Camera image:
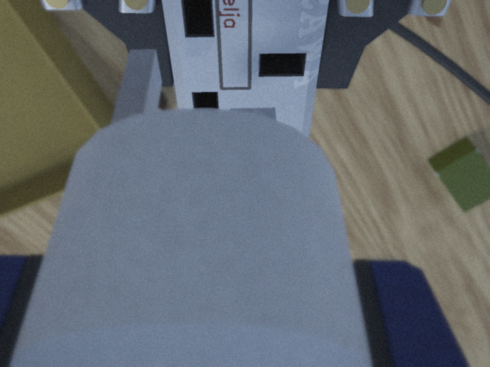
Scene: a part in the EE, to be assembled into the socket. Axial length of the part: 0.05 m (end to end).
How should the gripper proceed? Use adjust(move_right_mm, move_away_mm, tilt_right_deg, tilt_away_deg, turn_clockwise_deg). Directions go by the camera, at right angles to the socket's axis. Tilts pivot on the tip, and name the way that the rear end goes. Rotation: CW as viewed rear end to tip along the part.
adjust(7.0, 3.2, 0, 0, 1)
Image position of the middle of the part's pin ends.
(210,115)
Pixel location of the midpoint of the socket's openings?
(246,65)
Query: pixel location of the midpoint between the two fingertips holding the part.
(202,266)
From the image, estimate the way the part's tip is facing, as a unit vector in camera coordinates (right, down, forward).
[-0.02, -0.76, 0.65]
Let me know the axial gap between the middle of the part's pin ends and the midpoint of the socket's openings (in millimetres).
20 mm
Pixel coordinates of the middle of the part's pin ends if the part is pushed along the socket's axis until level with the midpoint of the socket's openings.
(213,52)
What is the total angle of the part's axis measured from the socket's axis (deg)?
0°
